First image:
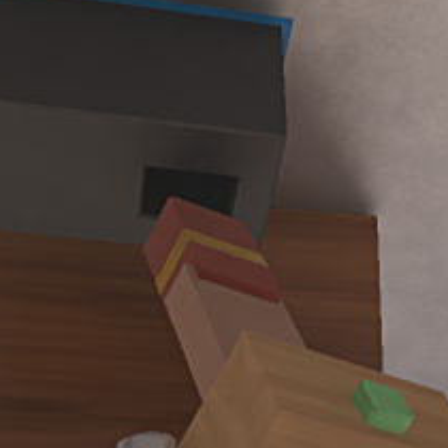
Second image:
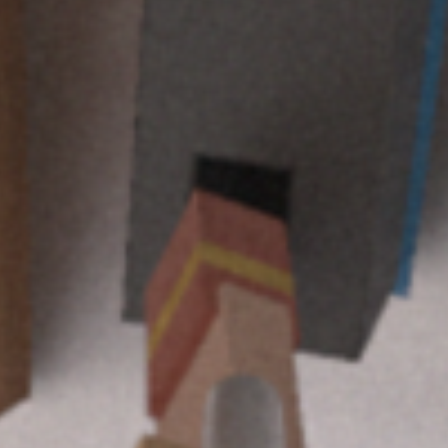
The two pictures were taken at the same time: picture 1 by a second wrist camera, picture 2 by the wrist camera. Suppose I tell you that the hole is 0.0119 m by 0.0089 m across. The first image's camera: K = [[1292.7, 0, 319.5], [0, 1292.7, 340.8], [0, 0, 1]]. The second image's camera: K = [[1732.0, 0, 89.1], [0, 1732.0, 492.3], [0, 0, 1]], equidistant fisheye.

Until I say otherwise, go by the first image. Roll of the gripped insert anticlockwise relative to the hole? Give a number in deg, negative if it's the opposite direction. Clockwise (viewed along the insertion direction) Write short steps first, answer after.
Across its tip, its midline runs from [179, 234] to [194, 204]
Matched to the hole, that would run from [185, 235] to [188, 203]
So it's rolled about 21° clockwise
Answer: -21
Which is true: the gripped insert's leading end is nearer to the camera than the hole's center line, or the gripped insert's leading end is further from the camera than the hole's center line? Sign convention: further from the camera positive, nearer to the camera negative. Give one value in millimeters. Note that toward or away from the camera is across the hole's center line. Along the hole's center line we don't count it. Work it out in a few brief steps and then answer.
The first image: tip at [186, 219], hole at [187, 197]
The second image: tip at [211, 232], hole at [236, 226]
Let g be the gap along the axis, d the offset away from the first image's camera, and s the offset to the right in the first image
s ≈ -0.1 mm
In the first image it looks 2.9 mm out along the axis: 0.68 g + 0.73 d = 2.9
In the second image it looks -1.4 mm across the axis (right is positive): -0.79 d + 0.61 s = -1.4
Solving: g = 2.4 mm, d = 1.7 mm
Answer: 1.7
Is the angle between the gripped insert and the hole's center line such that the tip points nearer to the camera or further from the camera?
Further
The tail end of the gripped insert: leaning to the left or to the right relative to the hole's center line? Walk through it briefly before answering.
Tip at [186, 219]
30 mm back along its center line: [240, 339]
If it were straight, that would be at [182, 392]
The difference has a component of 55.9 px to the right
At about 8.39 px/mm, that's 55.9 / 8.39 = 6.7 mm
Its tail end leans asin(6.7 / 30) = 13° that way, so its tip points to the left
Answer: Right
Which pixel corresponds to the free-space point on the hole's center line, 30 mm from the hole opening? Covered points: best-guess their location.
[184, 368]
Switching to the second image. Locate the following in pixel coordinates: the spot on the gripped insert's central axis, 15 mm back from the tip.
[217, 321]
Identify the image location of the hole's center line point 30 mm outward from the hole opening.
[145, 339]
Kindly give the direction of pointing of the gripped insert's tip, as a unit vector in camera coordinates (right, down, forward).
[0.02, -0.62, 0.78]
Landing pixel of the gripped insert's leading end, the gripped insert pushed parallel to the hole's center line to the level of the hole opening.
[218, 224]
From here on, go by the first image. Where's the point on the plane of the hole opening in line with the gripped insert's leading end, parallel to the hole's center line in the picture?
[187, 207]
